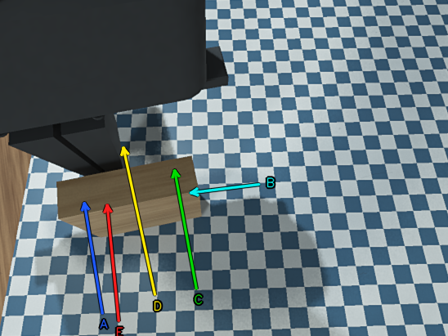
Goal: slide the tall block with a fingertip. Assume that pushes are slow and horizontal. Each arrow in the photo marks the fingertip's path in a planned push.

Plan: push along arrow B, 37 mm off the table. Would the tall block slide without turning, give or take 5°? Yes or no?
Yes
